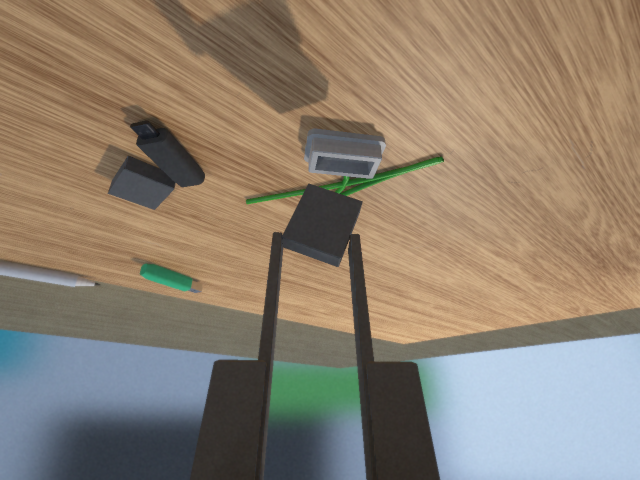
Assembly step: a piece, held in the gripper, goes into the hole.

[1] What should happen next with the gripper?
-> Swing the piece's back end 20 deg to the right and 5 deg away from the viewer, pivoting on its leading end. Turn it 7 deg clockwise, as seen from its back end. Shift the piece 4.2 mm to the right and 0.8 mm away from the viewer. Then slide it straight in.
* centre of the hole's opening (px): (344, 166)
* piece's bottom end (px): (334, 197)
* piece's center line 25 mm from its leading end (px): (311, 249)
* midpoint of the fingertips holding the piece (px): (316, 240)
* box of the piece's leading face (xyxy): [308, 182, 363, 212]
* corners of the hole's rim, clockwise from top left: (318, 155), (374, 162), (368, 175), (314, 169)
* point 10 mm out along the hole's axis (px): (345, 185)
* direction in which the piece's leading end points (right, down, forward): [0.35, -0.81, 0.47]
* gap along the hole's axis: 16.1 mm
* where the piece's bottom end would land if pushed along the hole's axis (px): (334, 165)
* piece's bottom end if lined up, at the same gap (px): (345, 198)
